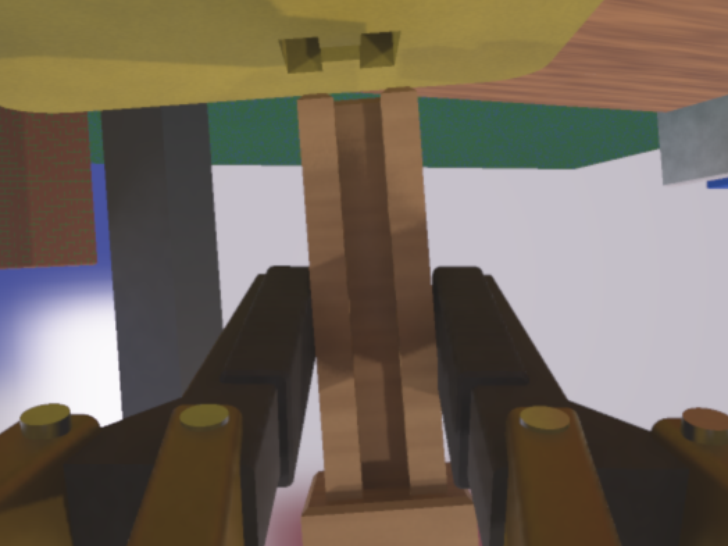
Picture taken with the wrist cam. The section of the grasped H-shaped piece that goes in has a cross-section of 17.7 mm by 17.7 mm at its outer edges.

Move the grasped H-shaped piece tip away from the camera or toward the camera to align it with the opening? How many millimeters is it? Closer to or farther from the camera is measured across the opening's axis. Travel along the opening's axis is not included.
away, 2 mm
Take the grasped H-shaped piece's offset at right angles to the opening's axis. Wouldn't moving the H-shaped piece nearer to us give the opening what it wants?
No
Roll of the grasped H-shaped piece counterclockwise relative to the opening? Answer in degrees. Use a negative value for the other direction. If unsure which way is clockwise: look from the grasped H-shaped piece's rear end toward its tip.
1.4
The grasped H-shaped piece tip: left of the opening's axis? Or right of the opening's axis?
right
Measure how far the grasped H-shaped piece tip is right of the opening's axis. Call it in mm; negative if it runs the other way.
2
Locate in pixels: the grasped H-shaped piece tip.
[357, 102]
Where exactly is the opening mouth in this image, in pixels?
[340, 53]
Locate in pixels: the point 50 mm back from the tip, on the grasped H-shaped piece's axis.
[381, 419]
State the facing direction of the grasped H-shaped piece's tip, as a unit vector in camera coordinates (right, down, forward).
[-0.07, -1.00, 0.02]
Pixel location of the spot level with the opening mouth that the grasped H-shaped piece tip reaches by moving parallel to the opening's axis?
[353, 49]
